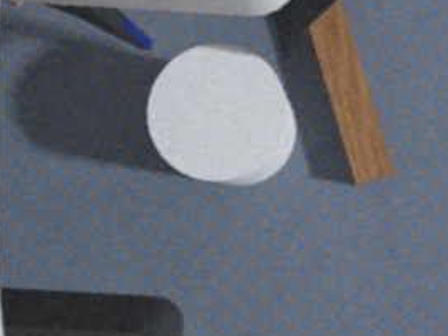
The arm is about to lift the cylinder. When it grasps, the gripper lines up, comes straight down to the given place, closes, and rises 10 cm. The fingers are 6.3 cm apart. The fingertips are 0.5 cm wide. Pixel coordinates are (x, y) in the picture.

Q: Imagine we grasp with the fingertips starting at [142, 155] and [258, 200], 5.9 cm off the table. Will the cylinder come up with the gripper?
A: No
